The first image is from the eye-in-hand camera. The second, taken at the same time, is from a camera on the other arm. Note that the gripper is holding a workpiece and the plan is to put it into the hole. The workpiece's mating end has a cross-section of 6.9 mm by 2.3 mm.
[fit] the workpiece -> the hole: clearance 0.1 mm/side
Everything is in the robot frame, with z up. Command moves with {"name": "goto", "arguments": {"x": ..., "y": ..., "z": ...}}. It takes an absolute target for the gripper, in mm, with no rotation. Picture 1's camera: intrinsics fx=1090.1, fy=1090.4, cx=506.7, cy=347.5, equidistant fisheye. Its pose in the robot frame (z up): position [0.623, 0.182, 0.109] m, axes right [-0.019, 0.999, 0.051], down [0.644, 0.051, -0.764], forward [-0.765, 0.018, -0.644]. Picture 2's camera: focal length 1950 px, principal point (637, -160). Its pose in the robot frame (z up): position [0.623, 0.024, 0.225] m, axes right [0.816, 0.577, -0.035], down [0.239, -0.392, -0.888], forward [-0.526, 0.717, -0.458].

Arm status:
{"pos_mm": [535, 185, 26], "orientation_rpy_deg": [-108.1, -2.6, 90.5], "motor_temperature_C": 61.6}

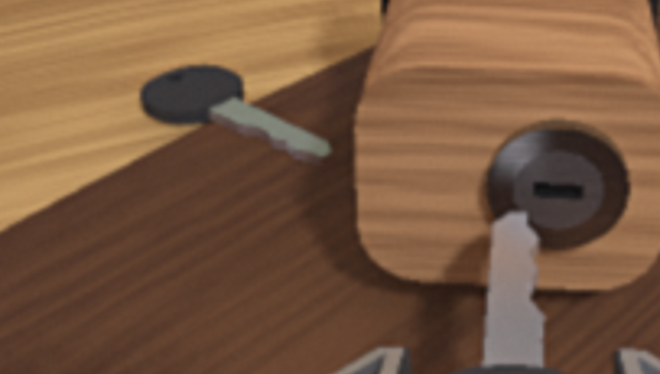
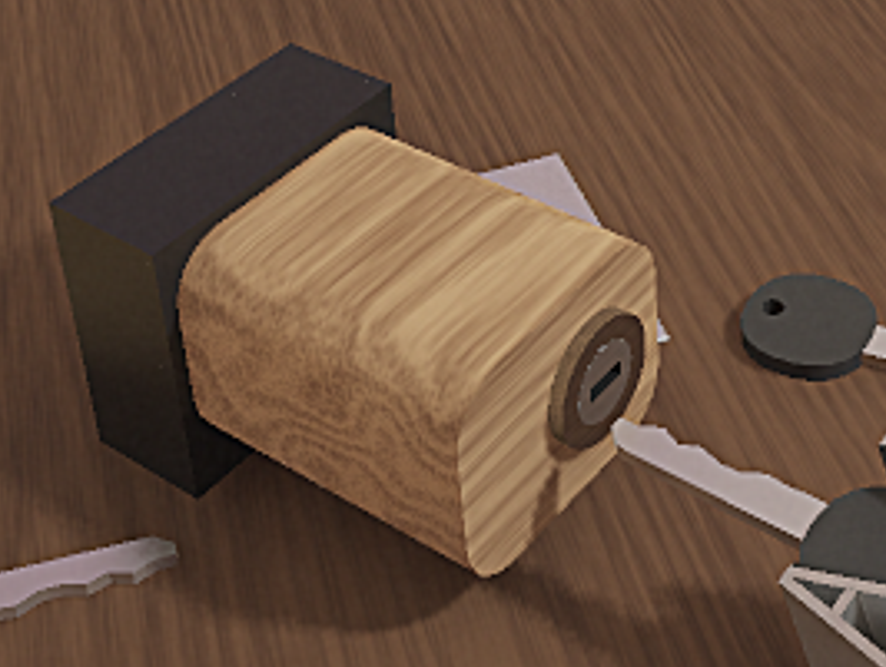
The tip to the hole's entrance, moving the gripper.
{"name": "goto", "arguments": {"x": 529, "y": 190, "z": 27}}
